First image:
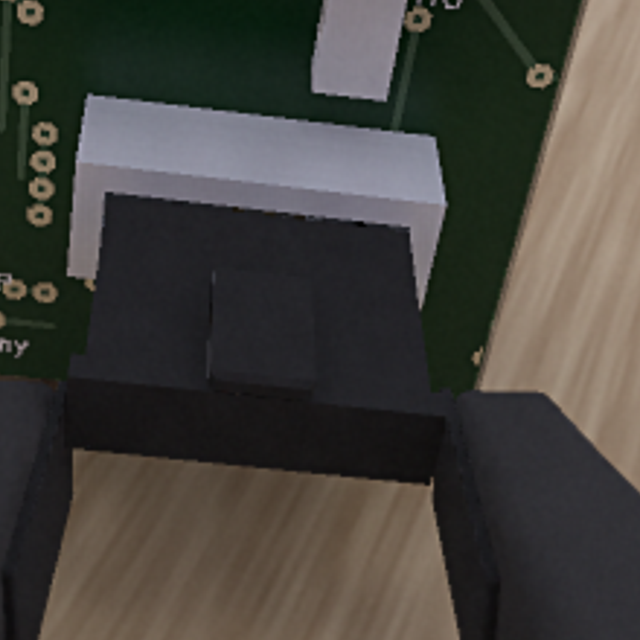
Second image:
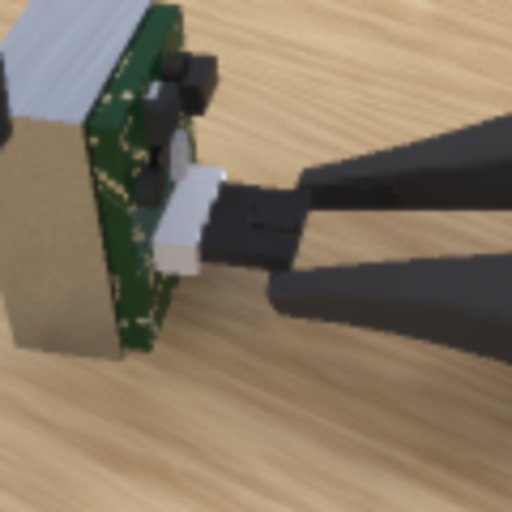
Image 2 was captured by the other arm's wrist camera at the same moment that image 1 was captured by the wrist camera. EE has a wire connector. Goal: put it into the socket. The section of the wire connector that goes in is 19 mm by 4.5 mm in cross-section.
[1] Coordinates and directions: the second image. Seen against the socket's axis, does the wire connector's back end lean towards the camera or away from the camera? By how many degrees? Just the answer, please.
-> 0°
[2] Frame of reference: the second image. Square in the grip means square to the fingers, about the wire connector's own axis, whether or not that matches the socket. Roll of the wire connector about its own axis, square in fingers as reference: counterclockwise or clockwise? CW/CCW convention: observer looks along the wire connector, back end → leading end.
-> clockwise
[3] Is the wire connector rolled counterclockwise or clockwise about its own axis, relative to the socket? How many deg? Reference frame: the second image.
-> 0°
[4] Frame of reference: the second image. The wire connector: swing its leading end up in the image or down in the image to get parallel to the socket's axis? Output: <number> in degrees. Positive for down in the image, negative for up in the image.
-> 0
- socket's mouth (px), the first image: (253, 241)
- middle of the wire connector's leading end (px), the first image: (254, 242)
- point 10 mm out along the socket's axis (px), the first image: (253, 335)
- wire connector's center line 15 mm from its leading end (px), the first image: (254, 389)
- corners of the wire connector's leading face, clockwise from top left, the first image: (106, 194), (409, 229), (395, 287), (101, 254)
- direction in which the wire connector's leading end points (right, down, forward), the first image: [0.00, -0.62, 0.79]
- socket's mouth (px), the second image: (211, 220)
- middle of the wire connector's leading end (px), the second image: (212, 220)
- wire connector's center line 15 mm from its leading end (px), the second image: (282, 229)
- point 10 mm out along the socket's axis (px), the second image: (258, 226)
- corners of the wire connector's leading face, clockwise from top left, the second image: (223, 181), (224, 196), (199, 261), (198, 246)
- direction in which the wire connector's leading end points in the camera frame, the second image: [-0.99, -0.11, 0.06]
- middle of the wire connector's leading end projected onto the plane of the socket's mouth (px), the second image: (211, 220)
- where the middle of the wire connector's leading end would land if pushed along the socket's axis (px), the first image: (254, 240)
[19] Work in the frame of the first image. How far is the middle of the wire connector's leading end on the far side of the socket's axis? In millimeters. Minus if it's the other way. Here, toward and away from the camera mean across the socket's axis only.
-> 0
